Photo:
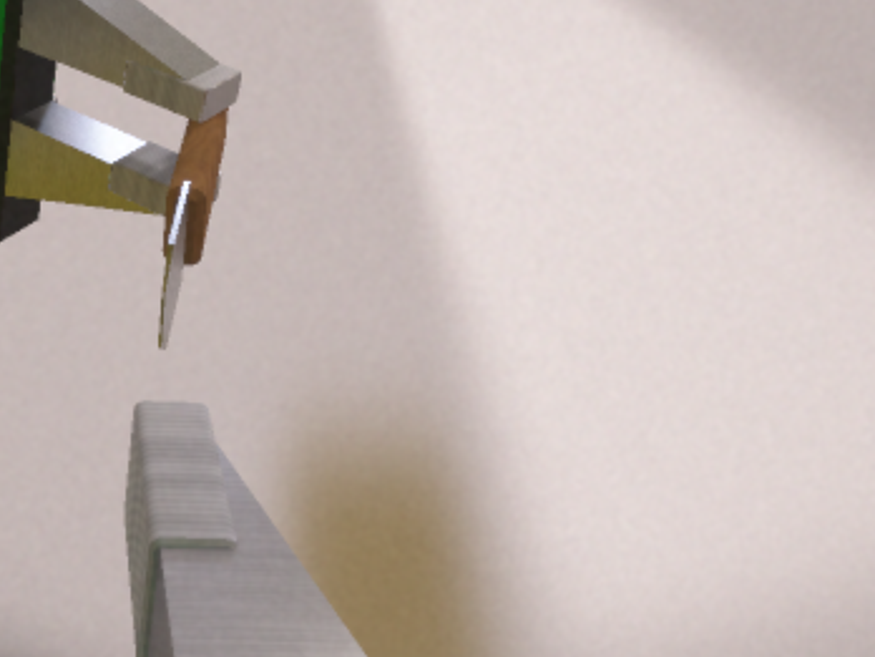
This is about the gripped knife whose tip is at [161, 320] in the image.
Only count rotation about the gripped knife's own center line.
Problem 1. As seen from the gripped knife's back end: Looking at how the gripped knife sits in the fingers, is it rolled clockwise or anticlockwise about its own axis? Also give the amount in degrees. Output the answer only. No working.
5.2° clockwise
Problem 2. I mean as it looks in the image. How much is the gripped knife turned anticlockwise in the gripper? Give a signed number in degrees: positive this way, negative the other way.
5.2
